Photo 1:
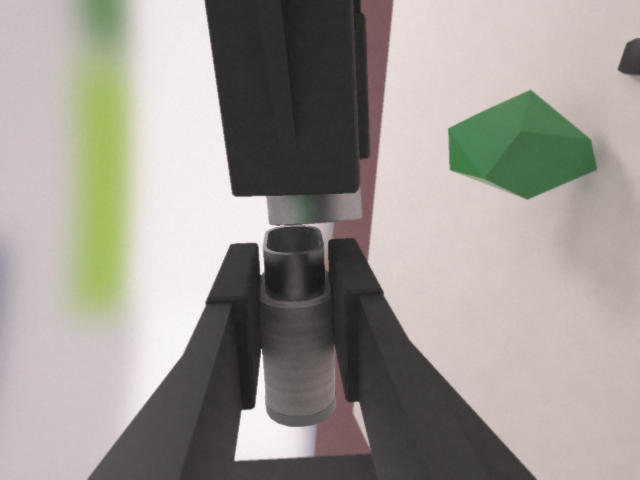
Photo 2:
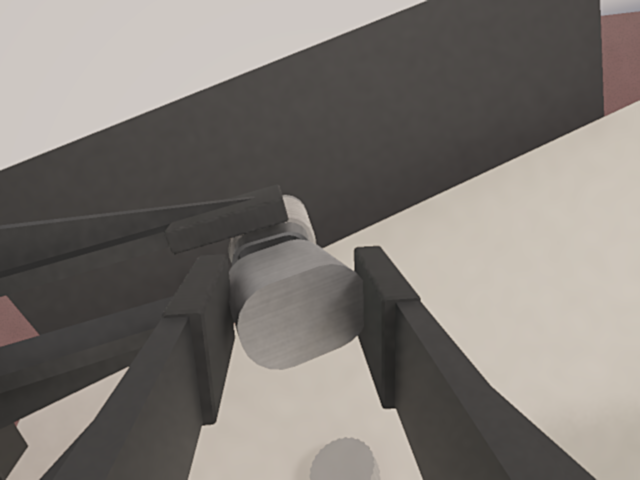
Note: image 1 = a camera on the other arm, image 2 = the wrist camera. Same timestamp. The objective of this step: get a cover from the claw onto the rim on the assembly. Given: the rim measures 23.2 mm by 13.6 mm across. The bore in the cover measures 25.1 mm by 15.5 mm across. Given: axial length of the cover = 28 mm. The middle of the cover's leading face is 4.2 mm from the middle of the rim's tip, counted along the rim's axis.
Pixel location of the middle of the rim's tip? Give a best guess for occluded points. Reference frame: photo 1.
(293, 238)
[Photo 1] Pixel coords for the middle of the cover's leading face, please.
(314, 219)
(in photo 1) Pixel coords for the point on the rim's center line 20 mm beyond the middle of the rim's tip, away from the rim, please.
(289, 150)
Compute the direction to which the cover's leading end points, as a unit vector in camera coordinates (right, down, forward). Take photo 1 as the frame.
[0.08, 0.99, 0.12]
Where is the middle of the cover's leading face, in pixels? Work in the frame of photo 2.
(279, 281)
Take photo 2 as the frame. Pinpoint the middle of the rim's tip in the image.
(273, 259)
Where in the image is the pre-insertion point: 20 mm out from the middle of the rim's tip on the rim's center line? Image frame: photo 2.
(274, 287)
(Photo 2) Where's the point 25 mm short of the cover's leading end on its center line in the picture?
(302, 311)
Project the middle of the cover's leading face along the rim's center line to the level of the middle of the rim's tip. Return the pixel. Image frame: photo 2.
(278, 275)
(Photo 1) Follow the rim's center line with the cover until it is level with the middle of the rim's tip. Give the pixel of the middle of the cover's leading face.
(315, 237)
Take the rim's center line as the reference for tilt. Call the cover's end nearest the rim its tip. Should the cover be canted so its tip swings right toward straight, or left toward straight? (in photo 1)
Left
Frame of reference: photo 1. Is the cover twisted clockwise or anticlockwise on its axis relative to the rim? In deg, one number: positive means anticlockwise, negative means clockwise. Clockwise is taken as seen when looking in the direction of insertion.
-1
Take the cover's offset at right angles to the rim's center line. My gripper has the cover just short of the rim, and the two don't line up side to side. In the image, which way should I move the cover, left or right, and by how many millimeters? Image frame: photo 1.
Left, 5 mm
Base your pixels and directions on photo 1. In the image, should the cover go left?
Yes
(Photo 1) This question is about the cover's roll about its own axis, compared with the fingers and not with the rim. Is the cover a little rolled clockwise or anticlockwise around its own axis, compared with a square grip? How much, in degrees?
Anticlockwise, 13°
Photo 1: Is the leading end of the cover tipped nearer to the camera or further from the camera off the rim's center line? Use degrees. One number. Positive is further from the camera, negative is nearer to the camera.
-12
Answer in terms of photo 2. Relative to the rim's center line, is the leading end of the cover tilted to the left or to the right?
Left
